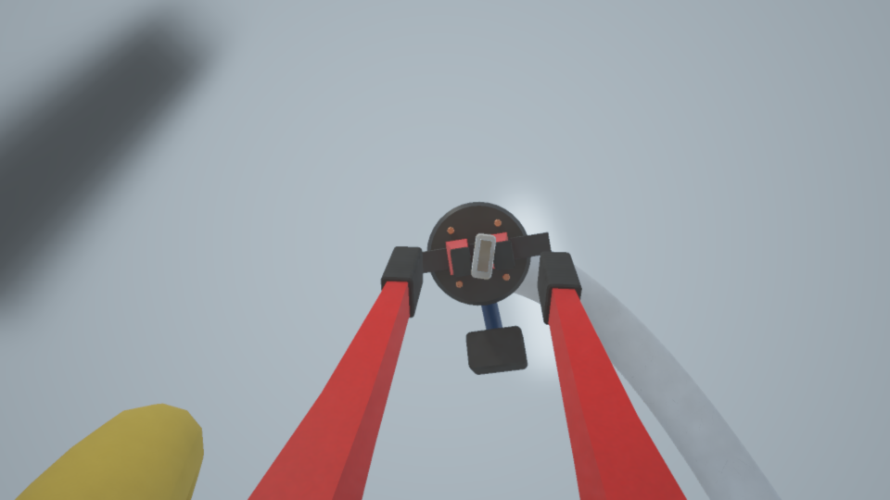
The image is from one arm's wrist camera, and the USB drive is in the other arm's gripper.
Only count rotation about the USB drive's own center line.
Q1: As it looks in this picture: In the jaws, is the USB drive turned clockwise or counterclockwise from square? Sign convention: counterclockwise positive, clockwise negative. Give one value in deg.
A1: -16.6
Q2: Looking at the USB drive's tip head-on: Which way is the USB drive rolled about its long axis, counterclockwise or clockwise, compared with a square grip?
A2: clockwise
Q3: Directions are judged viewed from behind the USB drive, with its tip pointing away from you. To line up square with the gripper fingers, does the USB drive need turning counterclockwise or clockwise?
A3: clockwise
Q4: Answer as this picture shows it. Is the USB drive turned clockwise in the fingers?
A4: yes
